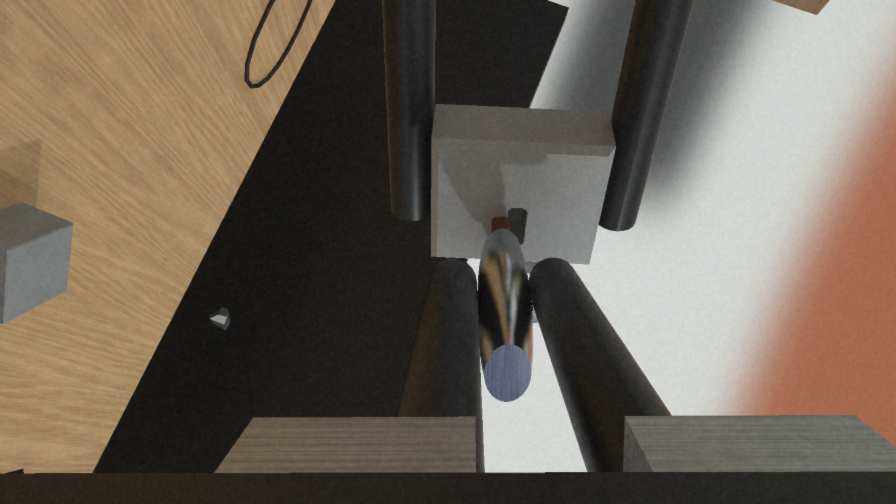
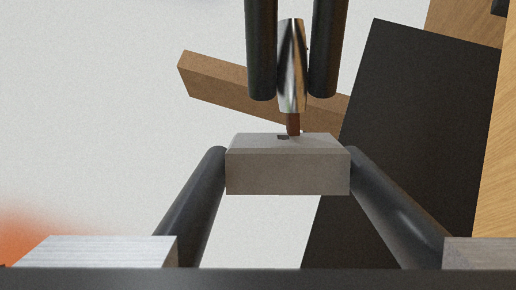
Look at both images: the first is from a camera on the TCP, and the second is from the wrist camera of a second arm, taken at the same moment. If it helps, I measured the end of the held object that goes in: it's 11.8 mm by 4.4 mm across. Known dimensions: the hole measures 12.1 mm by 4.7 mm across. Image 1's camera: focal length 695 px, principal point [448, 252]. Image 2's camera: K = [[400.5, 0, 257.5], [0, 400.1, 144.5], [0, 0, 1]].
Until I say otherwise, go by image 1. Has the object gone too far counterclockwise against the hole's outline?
Yes
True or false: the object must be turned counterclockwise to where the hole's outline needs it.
False
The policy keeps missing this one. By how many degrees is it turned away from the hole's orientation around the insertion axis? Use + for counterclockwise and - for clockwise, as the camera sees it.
3.0°
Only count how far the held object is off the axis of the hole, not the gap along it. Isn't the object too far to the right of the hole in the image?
No
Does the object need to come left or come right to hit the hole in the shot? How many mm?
Right, 3.9 mm
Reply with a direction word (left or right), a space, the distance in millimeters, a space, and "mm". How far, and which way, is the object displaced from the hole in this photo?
left 3.9 mm
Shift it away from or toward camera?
Toward
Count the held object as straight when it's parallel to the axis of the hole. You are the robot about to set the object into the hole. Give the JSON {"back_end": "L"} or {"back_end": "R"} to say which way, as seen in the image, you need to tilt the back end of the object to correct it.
{"back_end": "L"}
